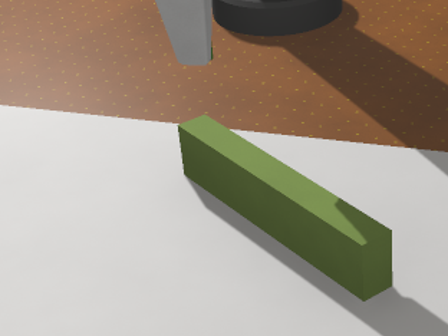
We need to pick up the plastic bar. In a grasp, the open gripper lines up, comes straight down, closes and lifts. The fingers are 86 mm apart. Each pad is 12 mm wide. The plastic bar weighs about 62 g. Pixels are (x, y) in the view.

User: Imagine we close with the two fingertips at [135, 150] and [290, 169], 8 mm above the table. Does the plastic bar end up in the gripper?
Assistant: No.
